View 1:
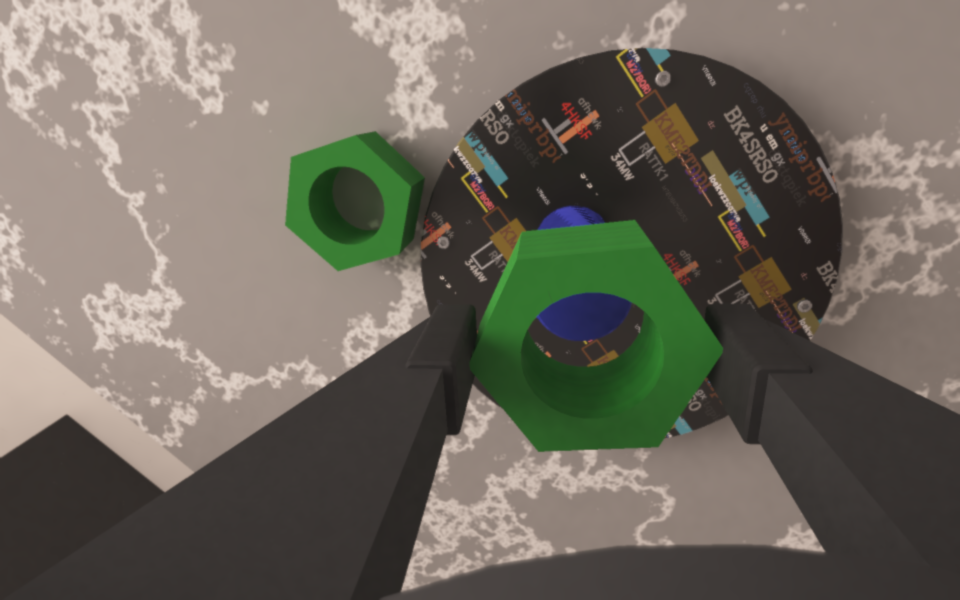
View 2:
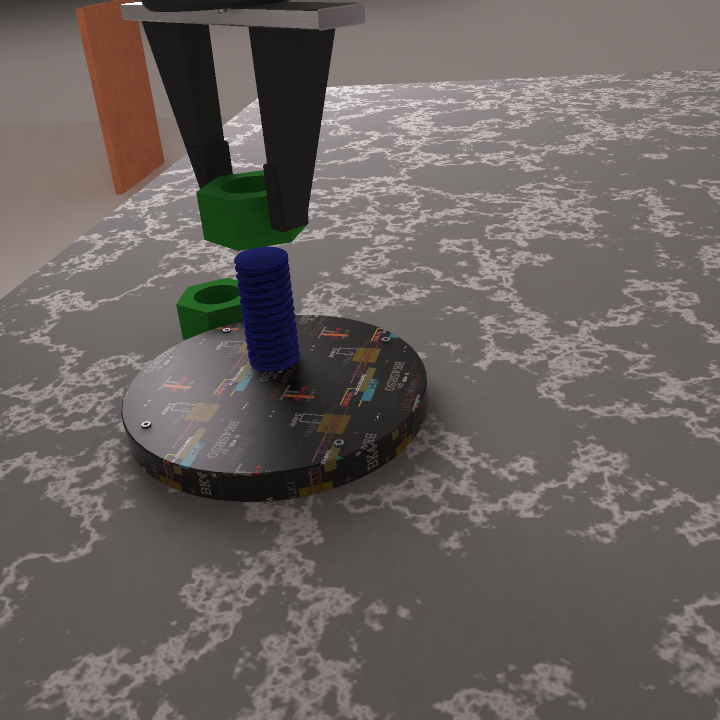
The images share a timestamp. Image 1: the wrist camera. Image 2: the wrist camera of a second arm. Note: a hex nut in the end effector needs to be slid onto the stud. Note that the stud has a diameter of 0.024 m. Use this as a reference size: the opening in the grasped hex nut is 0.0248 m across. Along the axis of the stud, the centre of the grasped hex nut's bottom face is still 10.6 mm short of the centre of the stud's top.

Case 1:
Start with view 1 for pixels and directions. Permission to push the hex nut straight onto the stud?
Yes. It's lined up and straight, so guide it straight on.
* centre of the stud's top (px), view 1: (581, 297)
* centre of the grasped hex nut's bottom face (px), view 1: (583, 314)
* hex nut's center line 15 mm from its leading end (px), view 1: (588, 345)
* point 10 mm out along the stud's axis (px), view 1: (584, 313)
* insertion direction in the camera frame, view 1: [0.12, -0.35, 0.93]
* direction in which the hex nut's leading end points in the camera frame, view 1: [0.12, -0.35, 0.93]
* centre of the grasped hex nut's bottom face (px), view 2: (257, 231)
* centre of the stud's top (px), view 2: (260, 255)
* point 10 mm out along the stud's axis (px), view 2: (257, 233)
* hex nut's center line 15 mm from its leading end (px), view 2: (252, 197)
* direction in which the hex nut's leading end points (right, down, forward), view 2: [0.07, 0.87, 0.48]
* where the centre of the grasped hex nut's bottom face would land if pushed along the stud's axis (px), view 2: (260, 255)
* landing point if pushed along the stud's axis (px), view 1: (580, 297)
